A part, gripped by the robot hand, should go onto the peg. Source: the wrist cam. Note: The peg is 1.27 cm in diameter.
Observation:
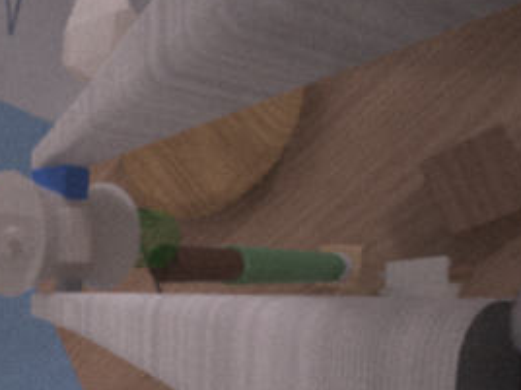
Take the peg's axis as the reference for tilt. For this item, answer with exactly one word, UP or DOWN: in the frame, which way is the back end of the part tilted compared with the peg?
DOWN

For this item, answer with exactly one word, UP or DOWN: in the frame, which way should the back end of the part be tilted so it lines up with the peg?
UP
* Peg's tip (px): [163, 263]
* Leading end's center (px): [157, 239]
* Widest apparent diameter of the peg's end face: 39 px
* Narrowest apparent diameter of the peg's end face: 32 px
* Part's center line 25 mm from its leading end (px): [103, 237]
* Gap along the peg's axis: 2.8 mm
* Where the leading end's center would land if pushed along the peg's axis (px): [162, 239]
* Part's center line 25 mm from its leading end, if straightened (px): [103, 235]
